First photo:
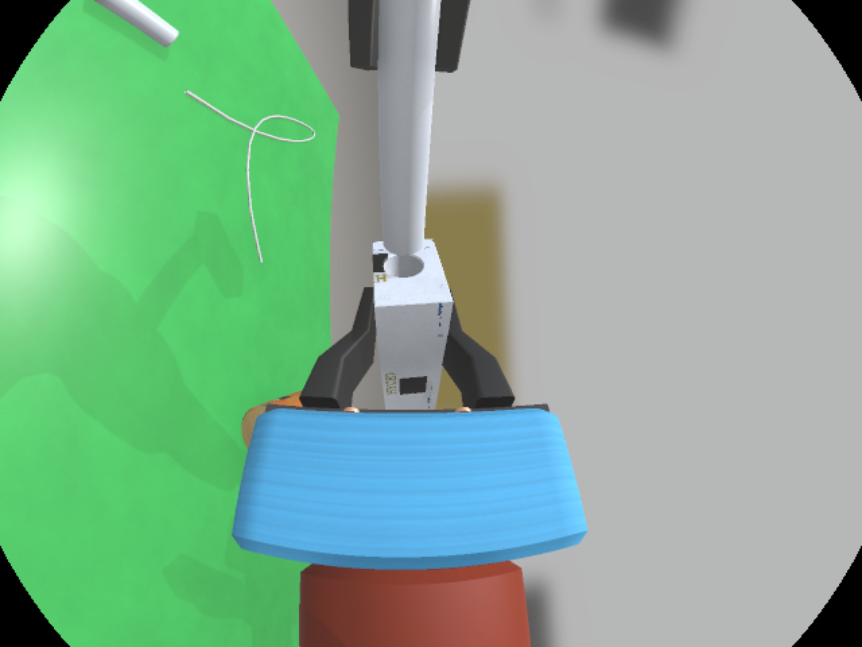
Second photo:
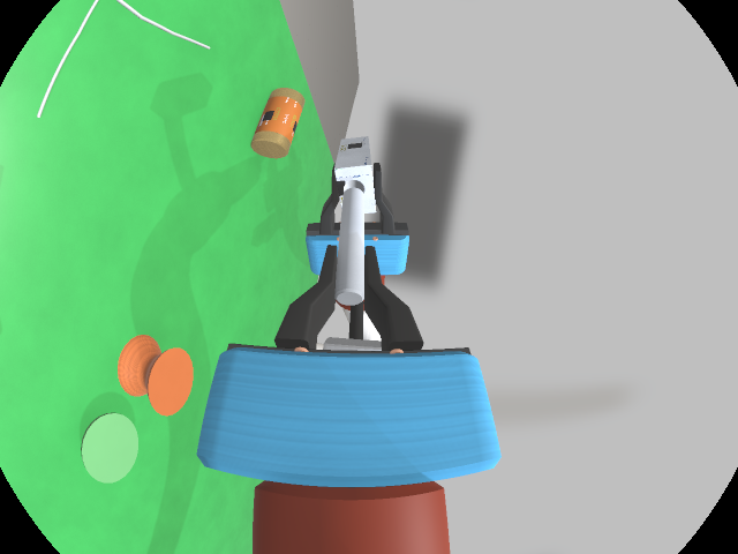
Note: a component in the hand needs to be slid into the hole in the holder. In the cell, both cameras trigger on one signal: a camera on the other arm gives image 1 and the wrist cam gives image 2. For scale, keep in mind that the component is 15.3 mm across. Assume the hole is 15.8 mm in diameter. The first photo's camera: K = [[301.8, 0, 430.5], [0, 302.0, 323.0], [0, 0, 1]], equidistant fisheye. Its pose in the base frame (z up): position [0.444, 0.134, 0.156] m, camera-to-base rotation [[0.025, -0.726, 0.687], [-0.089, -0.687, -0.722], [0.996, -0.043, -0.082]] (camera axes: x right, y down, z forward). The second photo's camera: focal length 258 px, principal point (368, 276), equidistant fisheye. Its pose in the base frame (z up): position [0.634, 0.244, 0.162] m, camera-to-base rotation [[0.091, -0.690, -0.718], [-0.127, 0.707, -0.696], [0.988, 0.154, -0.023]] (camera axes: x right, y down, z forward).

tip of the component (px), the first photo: (403, 244)
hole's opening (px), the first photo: (403, 264)
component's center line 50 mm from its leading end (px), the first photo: (405, 114)
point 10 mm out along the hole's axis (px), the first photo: (403, 243)
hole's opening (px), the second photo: (353, 189)
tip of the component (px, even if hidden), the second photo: (353, 195)
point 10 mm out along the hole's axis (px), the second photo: (353, 195)
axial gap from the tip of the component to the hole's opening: 9 mm
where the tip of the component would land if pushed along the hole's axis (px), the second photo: (353, 189)
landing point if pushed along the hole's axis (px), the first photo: (403, 264)
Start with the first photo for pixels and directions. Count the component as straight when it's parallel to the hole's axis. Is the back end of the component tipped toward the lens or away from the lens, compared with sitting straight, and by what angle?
Toward the lens, 7°
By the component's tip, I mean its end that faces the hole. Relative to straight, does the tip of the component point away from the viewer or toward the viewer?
away
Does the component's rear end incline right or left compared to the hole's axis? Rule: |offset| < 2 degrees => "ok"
ok
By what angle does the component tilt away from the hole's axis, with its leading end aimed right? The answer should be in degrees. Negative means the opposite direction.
1
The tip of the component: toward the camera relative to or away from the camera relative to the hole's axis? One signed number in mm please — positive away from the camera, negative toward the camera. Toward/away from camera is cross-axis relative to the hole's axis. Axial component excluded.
0
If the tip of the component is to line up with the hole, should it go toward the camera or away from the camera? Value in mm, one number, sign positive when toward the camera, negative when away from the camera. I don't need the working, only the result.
0
